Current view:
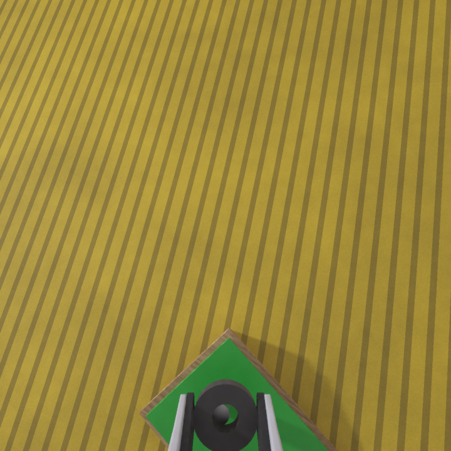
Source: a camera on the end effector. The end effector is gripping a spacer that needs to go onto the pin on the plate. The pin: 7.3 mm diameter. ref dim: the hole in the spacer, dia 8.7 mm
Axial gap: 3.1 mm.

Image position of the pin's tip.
(219, 414)
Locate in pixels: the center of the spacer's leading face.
(225, 410)
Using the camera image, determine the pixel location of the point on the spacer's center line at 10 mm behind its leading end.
(225, 418)
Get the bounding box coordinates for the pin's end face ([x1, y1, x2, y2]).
[208, 403, 229, 425]
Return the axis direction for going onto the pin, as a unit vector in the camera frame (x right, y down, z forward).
[0.00, 0.19, 0.98]
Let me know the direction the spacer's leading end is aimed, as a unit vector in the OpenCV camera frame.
[0.00, 0.20, 0.98]
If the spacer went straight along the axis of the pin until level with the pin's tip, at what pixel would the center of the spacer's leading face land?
(225, 408)
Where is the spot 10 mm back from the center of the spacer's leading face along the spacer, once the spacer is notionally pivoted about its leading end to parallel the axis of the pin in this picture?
(225, 418)
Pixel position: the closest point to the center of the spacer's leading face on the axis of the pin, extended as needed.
(219, 417)
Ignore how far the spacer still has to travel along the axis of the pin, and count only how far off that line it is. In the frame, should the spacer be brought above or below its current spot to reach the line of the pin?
Below
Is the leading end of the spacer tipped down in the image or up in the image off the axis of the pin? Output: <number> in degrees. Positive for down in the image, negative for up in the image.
+1
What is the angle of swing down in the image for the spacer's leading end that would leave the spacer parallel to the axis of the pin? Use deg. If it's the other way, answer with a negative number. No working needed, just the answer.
-1
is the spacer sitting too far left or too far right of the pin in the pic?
too far right
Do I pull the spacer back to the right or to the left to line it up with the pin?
left
